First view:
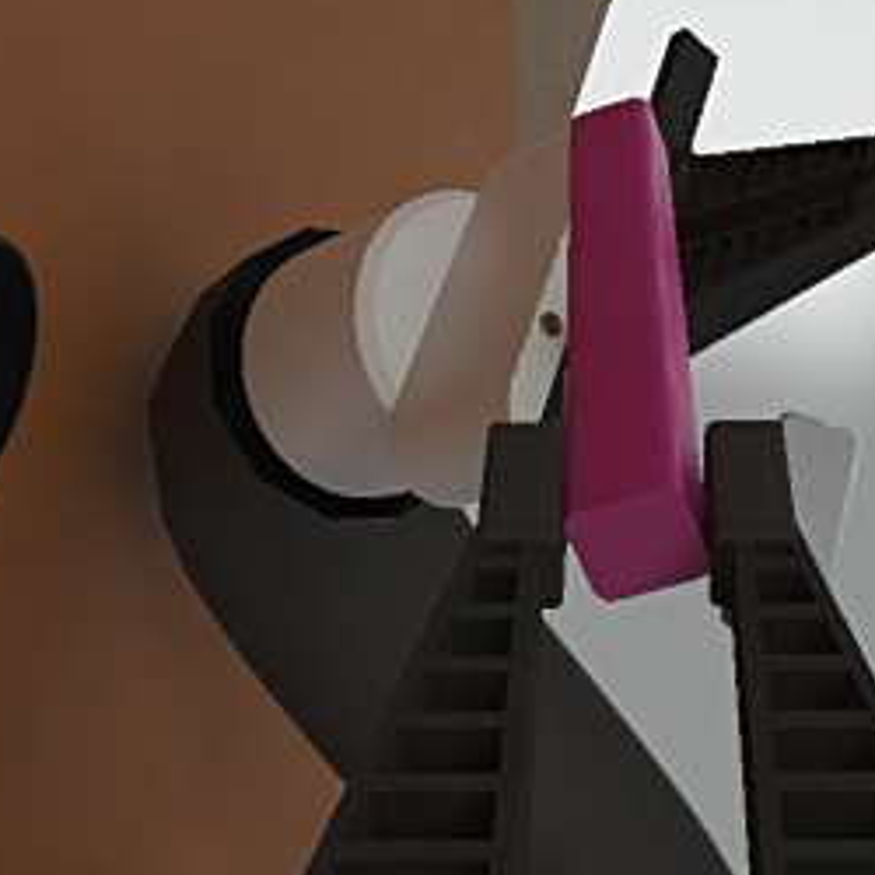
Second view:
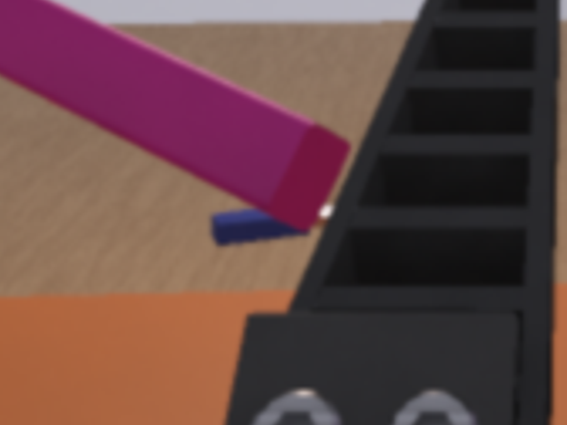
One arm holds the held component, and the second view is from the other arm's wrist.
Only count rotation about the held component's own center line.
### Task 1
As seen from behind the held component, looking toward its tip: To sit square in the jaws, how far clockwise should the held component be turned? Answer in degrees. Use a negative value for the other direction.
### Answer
18

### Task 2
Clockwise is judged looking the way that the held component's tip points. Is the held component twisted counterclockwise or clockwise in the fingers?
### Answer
Counterclockwise

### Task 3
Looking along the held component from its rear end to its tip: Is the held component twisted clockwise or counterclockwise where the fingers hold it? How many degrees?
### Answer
18 deg counterclockwise
